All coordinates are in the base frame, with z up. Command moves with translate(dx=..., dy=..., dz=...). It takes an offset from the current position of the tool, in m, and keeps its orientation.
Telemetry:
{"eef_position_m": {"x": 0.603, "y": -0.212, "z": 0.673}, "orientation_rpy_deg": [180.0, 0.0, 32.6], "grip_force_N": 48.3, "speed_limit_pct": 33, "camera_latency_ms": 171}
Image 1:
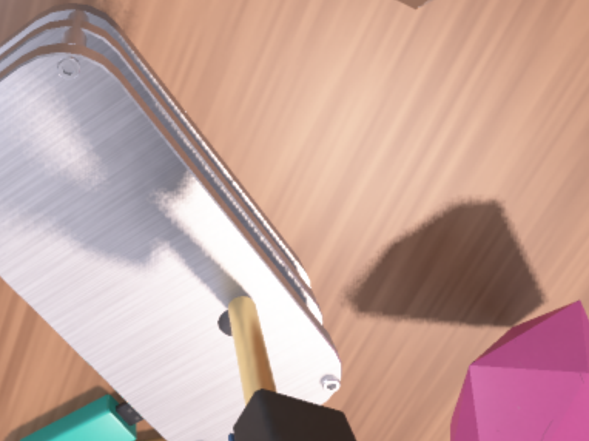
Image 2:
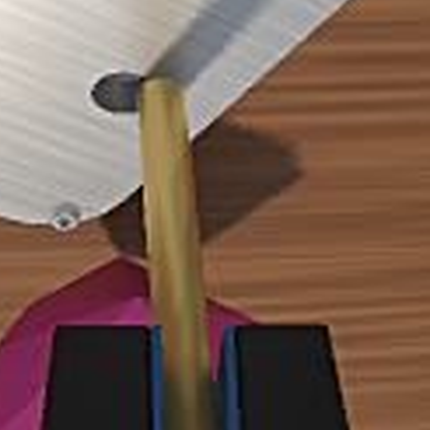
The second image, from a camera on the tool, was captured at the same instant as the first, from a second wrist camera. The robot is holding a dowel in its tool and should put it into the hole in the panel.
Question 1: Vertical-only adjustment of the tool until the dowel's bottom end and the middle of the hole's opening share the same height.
translate(dx=0.000, dy=0.000, dz=0.000)

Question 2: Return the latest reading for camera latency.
171 ms
